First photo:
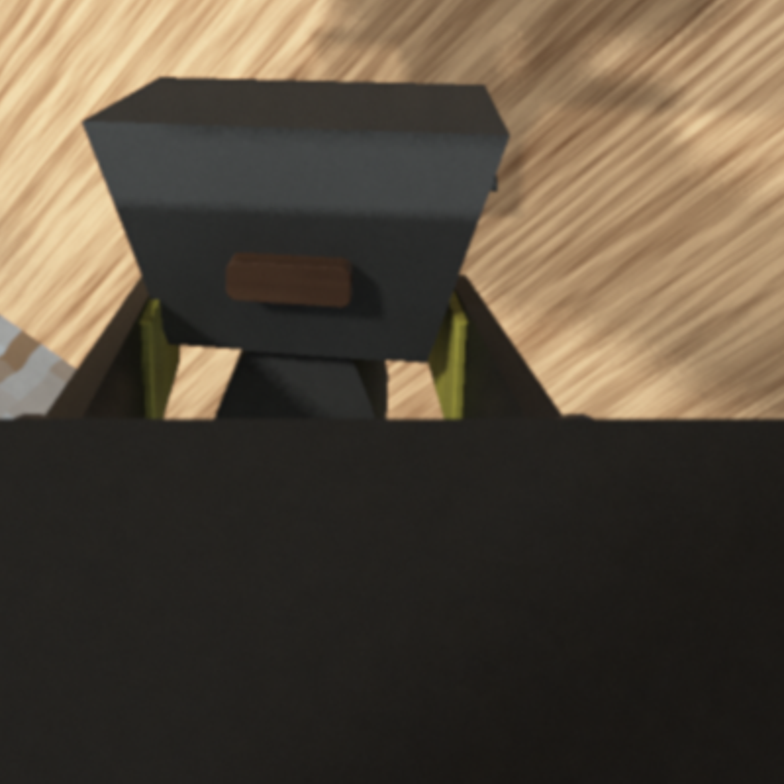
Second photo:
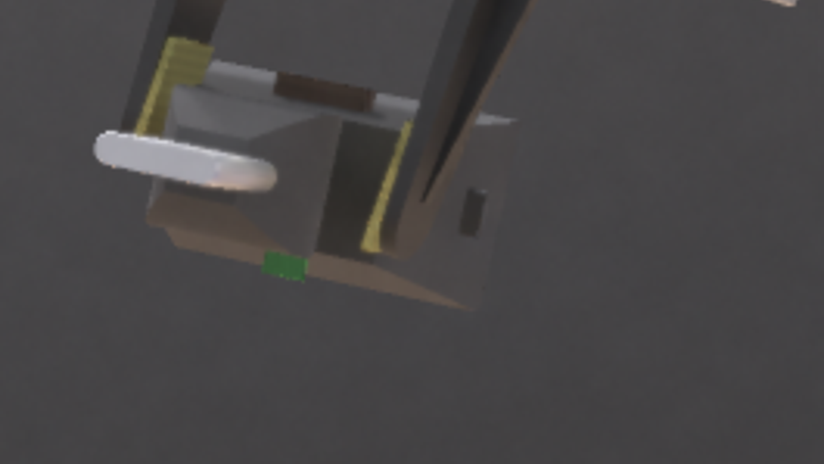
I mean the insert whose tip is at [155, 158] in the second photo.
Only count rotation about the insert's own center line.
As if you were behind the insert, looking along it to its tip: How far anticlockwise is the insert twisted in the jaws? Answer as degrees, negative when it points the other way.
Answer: -8
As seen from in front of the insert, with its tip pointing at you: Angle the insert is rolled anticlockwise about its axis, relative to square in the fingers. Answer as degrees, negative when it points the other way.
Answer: 8
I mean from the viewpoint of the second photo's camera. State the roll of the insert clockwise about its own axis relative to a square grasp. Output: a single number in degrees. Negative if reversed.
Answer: -8
